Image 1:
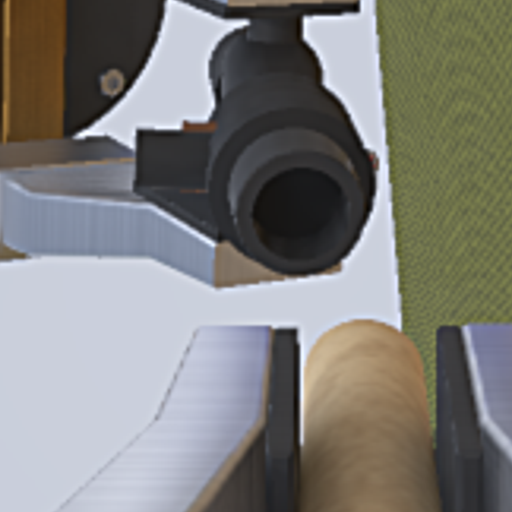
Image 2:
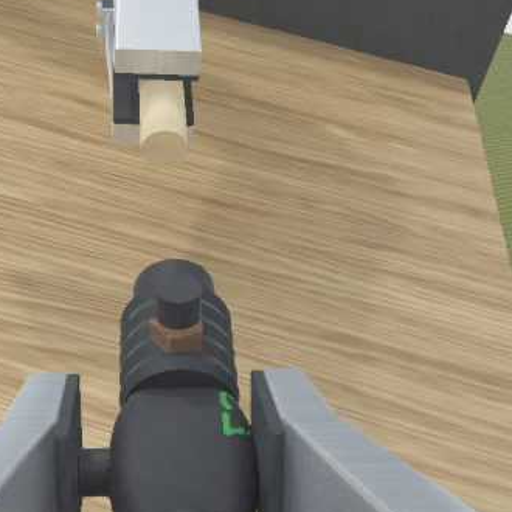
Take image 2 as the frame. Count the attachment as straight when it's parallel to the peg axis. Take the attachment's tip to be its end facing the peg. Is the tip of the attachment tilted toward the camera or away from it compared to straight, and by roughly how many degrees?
Away from the camera, 6°
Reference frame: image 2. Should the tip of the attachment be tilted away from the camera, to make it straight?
No
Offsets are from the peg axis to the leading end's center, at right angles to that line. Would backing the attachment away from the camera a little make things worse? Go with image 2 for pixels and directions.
No
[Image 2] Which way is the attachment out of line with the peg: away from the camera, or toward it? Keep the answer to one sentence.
It is out of line toward the camera.
